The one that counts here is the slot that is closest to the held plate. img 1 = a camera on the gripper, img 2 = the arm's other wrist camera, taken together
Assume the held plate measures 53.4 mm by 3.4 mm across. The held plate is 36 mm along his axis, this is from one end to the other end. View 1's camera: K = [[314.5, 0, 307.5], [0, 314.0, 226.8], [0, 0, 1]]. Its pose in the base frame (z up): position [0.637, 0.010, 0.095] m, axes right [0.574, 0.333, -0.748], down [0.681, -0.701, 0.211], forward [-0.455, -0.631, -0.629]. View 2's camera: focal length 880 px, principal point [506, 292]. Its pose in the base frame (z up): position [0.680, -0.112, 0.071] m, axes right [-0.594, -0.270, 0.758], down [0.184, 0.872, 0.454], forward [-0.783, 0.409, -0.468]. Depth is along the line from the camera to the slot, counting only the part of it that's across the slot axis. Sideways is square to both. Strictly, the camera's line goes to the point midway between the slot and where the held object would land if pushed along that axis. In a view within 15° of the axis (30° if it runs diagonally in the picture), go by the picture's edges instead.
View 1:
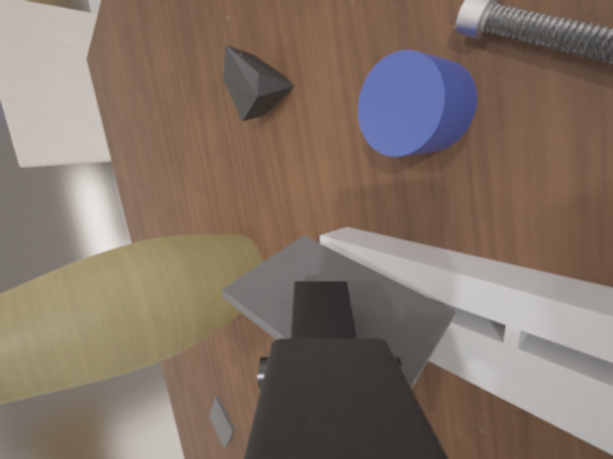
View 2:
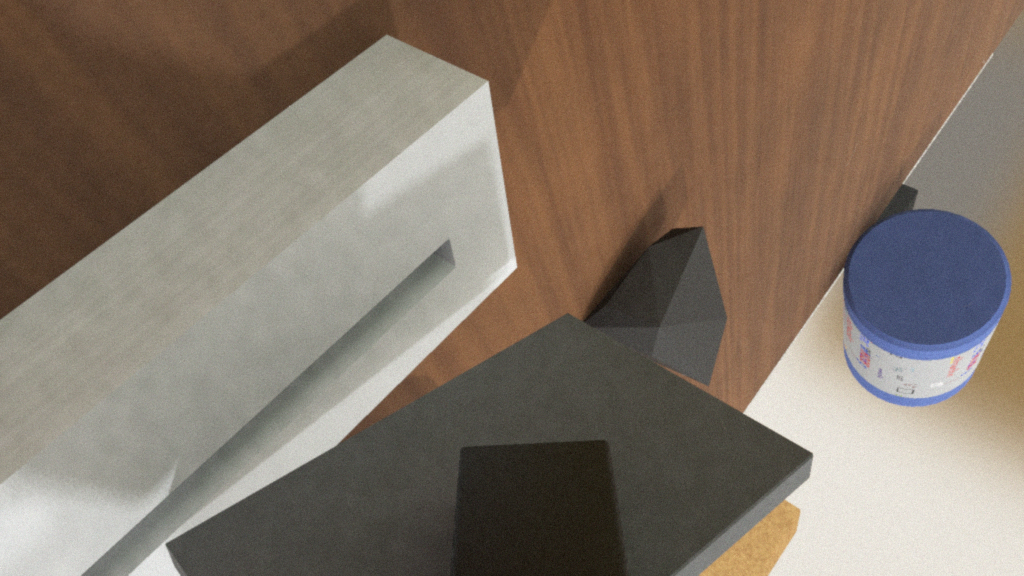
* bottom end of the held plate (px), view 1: [368, 271]
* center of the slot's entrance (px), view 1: [405, 296]
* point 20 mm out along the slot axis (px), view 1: [364, 322]
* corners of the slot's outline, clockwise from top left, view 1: [339, 265], [506, 324], [503, 343], [339, 278]
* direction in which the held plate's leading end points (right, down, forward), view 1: [0.65, -0.42, 0.63]
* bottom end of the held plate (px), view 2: [395, 422]
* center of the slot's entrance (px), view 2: [275, 417]
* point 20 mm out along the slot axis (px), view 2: [411, 528]
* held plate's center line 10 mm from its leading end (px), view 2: [449, 468]
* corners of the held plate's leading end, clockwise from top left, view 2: [164, 542], [566, 312], [567, 333], [173, 565]
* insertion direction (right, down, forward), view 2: [-0.76, -0.45, 0.47]
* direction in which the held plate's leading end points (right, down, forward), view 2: [-0.65, -0.38, 0.66]
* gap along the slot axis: 6.2 mm
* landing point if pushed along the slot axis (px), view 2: [357, 394]
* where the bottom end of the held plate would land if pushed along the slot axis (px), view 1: [380, 265]
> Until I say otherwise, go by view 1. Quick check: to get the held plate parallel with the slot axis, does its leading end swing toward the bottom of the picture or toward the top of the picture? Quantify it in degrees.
12.8° down
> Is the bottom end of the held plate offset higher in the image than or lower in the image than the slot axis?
higher
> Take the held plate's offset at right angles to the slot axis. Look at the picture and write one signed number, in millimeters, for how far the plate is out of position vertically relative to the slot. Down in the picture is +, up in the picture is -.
-12.0 mm
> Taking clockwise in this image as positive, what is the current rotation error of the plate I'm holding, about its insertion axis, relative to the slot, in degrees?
+14.4°
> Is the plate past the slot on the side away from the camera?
Yes
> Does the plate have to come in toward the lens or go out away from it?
in
